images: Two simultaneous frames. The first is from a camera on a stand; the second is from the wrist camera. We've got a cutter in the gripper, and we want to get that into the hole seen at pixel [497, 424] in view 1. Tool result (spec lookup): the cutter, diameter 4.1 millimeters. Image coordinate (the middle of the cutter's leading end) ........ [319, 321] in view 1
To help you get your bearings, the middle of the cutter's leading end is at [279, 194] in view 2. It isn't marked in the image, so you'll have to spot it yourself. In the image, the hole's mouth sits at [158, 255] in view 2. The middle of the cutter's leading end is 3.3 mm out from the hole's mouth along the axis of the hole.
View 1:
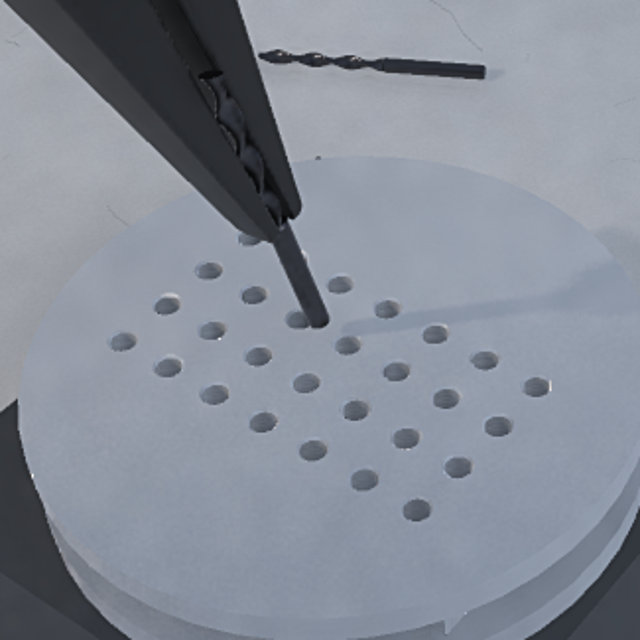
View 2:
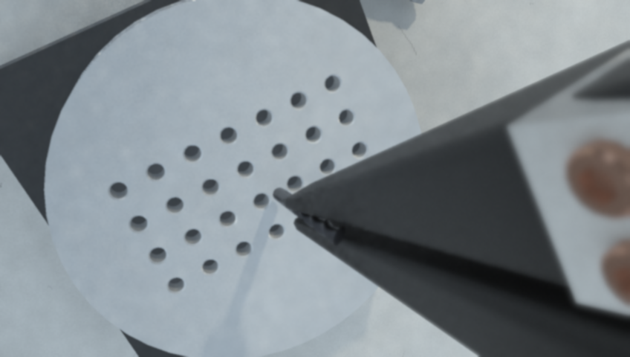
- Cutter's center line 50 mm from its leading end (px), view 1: [237, 135]
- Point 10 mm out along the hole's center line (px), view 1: [496, 385]
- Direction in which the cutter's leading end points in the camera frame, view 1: [0.14, 0.55, 0.82]
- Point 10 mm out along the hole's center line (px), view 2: [160, 270]
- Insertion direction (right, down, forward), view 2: [-0.30, -0.29, 0.91]
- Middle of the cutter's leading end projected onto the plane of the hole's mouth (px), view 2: [276, 190]
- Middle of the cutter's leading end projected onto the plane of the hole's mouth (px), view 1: [321, 334]
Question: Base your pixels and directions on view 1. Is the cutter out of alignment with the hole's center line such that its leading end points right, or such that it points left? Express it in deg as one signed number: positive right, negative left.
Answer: 9
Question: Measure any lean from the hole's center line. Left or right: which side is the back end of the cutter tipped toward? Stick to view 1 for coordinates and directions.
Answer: Left
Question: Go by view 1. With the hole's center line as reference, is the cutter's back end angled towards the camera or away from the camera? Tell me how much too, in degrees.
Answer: Towards, 7 degrees
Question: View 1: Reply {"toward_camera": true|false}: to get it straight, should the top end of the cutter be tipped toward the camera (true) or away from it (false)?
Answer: {"toward_camera": false}
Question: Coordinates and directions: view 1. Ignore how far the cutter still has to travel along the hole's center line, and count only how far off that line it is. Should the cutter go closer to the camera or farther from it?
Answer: Closer
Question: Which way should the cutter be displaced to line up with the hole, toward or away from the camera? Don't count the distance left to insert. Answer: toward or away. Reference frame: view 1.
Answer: toward
